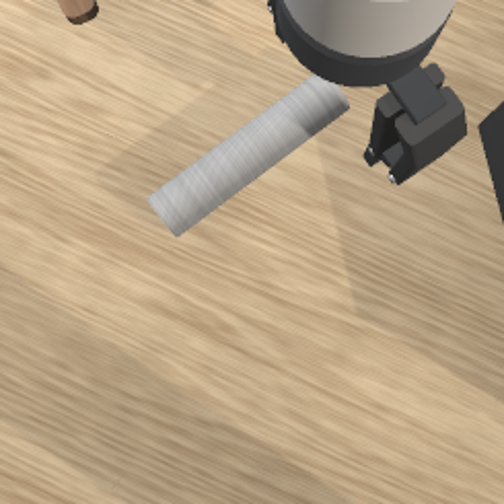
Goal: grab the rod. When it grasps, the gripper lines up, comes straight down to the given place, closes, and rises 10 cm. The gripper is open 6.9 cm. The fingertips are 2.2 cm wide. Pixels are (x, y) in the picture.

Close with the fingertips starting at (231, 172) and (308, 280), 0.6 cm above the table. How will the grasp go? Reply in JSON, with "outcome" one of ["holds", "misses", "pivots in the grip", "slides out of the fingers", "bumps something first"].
{"outcome": "bumps something first"}
